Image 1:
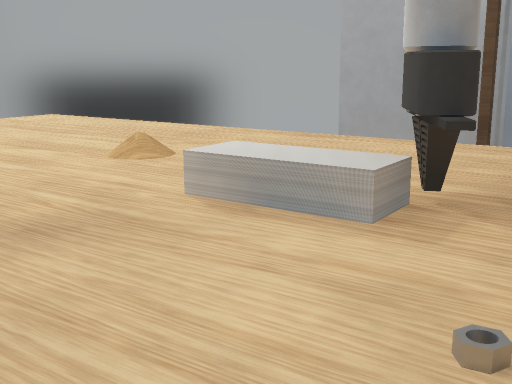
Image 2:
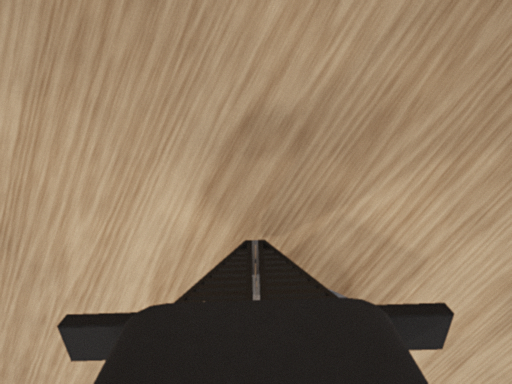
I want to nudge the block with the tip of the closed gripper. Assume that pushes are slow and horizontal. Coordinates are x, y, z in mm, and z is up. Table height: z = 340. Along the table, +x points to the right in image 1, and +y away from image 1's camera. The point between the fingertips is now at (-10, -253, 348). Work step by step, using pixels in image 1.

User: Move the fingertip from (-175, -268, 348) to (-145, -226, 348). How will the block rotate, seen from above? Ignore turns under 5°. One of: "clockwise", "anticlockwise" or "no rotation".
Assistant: Center of mass: (292, 176)
Path: (197, 195) to (241, 182)
Looking along the push, its line passes 41 mm left of the center of mass.
Pushing on the left turns it clockwise.
Answer: clockwise
